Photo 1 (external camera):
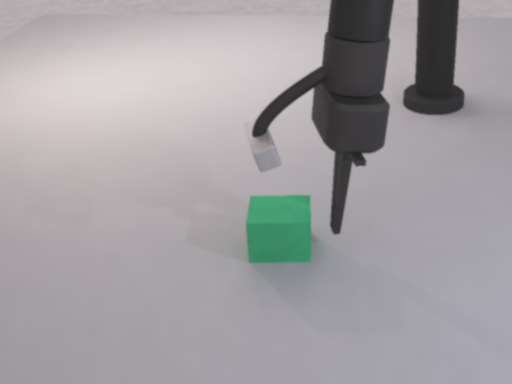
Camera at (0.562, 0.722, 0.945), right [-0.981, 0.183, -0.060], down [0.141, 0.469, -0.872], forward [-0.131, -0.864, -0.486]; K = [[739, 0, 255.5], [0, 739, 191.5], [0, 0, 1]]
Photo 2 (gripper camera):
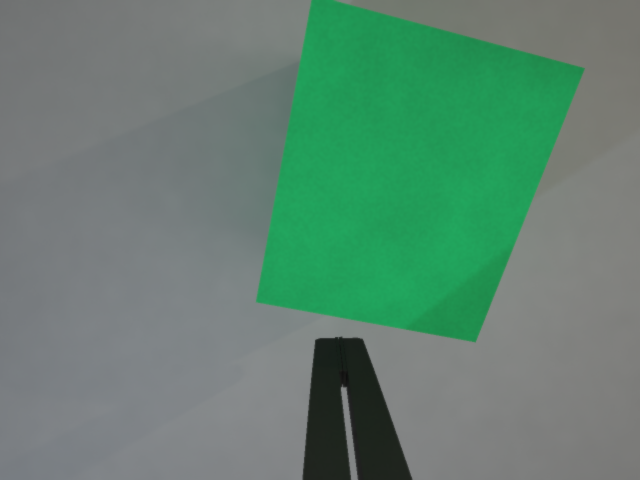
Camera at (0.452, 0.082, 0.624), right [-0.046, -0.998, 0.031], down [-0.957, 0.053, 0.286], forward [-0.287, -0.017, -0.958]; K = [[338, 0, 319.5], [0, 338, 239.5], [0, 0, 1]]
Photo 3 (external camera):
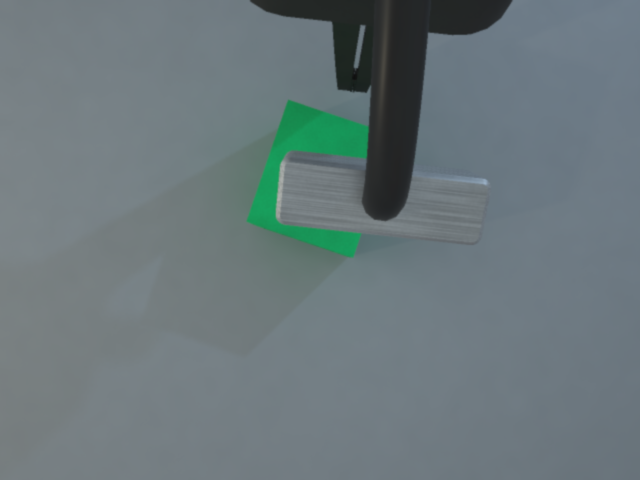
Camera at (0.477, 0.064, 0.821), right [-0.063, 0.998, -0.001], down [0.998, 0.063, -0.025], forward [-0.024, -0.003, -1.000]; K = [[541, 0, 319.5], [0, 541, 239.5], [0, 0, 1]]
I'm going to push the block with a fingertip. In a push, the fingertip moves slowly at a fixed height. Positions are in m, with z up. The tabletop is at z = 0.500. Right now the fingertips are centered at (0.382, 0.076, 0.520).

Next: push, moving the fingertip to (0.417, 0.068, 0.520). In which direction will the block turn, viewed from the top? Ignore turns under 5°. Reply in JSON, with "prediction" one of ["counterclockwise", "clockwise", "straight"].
{"prediction": "straight"}

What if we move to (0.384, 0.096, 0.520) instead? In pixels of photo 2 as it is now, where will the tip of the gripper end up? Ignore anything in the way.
(279, 343)

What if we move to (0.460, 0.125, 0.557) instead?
(68, 101)
